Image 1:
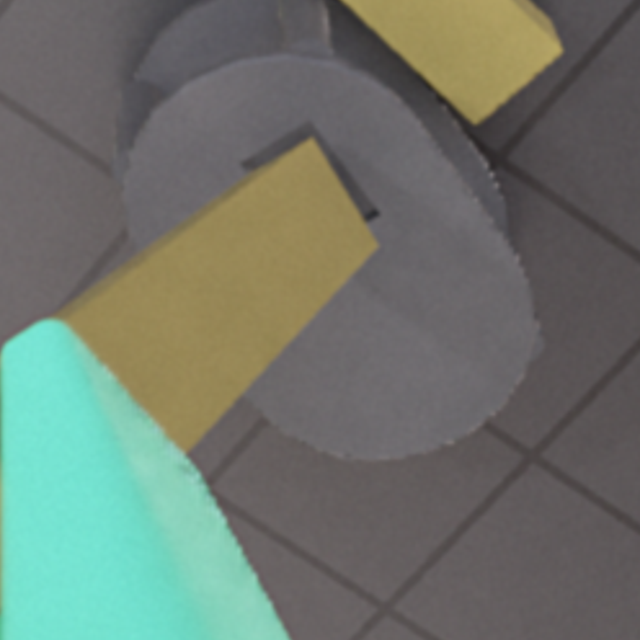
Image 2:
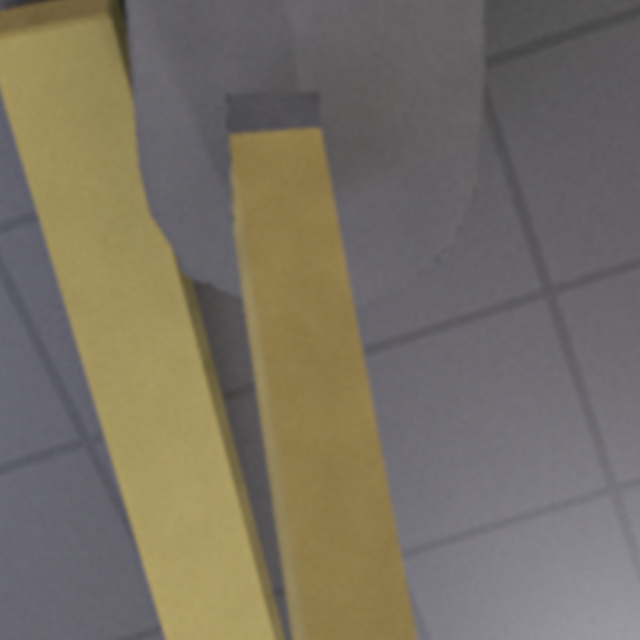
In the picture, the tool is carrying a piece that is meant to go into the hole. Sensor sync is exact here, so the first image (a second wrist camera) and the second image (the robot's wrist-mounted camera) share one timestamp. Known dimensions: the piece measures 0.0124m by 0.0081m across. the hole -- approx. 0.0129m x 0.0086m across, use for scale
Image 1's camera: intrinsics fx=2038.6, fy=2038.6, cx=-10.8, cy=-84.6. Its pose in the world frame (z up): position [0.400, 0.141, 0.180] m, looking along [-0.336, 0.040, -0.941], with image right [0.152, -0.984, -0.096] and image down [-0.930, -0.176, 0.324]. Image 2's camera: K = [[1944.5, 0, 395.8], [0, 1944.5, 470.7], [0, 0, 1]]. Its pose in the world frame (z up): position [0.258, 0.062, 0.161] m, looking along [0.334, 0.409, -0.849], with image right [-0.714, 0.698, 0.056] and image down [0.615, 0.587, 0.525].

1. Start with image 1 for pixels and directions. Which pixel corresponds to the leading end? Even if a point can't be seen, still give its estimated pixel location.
(312, 209)
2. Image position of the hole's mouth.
(310, 189)
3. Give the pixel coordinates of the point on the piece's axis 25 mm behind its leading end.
(245, 268)
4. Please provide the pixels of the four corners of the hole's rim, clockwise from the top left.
(239, 163), (309, 120), (381, 214), (311, 256)
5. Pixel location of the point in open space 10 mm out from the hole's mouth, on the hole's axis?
(315, 235)
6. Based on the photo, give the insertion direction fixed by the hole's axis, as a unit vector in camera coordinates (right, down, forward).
[0.10, -0.32, 0.94]
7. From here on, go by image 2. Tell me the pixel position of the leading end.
(275, 177)
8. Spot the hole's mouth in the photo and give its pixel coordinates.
(275, 157)
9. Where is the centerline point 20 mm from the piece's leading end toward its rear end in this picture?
(302, 341)
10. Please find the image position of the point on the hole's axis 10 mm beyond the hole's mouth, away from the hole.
(275, 201)
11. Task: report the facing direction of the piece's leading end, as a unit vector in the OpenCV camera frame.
[-0.15, -0.79, 0.59]
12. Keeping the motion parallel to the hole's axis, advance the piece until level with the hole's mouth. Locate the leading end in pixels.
(275, 158)
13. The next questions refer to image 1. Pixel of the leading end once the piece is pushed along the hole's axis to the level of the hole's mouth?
(310, 188)
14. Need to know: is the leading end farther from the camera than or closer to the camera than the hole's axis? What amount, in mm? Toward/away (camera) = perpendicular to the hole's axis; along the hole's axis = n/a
0.0 mm
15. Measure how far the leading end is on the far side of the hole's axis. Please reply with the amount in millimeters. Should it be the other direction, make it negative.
0.0
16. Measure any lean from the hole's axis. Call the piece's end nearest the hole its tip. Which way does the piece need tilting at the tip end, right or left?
Left
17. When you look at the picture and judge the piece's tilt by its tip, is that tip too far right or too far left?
The tip is too far right.
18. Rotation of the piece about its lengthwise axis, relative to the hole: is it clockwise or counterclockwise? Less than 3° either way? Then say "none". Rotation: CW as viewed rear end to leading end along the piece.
none
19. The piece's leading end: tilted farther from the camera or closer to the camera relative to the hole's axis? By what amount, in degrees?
16° farther
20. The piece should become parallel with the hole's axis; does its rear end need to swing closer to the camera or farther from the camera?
farther
